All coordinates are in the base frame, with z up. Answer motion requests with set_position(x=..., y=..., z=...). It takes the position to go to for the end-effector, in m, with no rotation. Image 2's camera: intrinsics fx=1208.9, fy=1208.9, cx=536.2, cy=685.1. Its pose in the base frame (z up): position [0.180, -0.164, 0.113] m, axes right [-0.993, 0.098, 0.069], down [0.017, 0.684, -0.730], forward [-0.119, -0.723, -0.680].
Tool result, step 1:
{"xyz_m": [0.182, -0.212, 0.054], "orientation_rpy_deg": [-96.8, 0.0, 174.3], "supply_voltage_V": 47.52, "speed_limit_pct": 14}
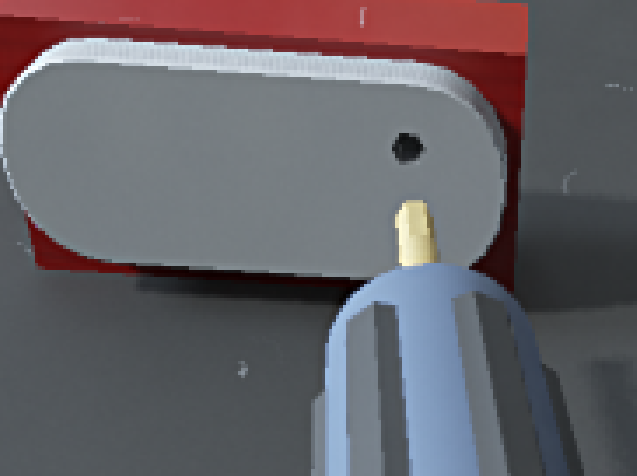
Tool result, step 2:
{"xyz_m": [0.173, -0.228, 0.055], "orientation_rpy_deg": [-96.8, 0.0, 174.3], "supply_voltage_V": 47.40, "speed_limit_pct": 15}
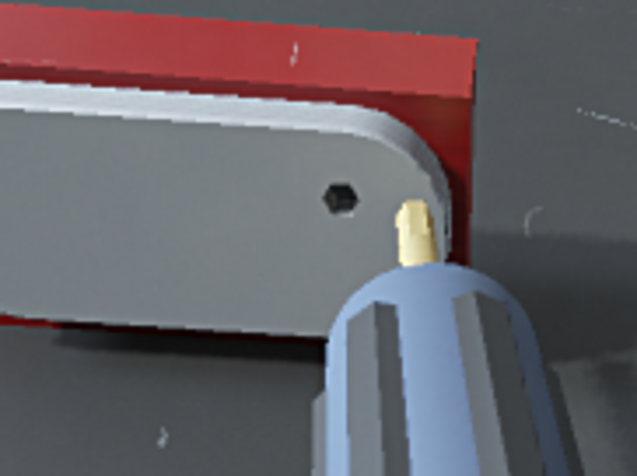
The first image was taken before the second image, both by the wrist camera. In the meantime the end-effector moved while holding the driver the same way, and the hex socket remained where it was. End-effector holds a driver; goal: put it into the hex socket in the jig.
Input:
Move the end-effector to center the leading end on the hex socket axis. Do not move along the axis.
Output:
set_position(x=0.182, y=-0.229, z=0.055)
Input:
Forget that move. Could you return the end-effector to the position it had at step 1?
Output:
set_position(x=0.182, y=-0.212, z=0.054)
